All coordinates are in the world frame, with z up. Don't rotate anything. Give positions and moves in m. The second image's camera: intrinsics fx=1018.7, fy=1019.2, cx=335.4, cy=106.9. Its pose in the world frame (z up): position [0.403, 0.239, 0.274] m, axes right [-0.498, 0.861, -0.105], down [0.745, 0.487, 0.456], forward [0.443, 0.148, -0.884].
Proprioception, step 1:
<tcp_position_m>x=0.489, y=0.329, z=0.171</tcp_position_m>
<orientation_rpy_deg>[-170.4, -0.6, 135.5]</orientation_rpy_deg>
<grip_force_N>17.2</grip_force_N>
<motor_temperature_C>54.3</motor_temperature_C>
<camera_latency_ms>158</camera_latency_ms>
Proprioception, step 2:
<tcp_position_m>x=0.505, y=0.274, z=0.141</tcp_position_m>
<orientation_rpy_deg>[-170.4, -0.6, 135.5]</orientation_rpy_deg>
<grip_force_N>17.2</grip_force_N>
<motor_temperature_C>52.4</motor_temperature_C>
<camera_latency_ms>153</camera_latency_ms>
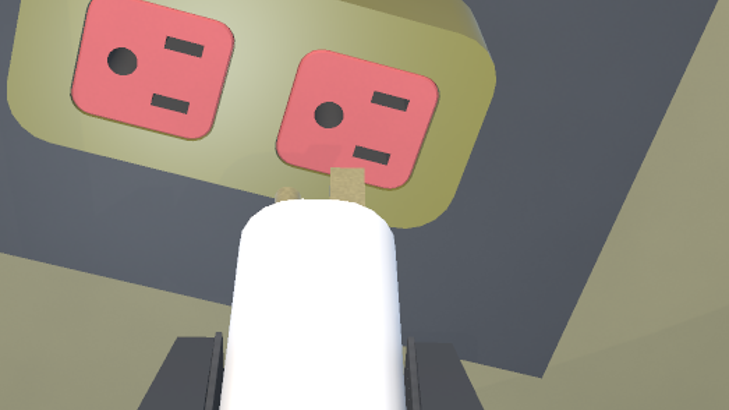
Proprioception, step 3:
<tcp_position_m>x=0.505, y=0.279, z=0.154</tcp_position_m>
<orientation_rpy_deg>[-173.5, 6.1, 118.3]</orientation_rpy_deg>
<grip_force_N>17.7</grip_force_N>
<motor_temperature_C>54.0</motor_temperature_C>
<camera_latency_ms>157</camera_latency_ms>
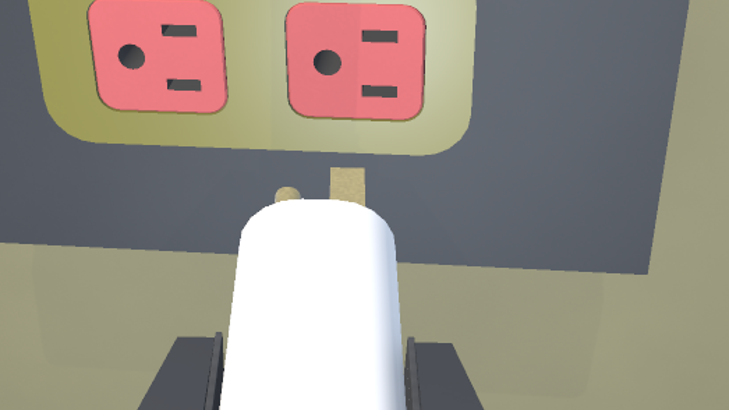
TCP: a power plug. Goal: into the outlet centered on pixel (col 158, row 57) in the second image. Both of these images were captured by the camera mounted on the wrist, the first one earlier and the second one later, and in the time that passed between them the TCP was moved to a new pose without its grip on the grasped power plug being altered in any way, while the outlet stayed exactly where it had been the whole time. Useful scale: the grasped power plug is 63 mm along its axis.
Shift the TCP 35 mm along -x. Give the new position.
x=0.470, y=0.279, z=0.154
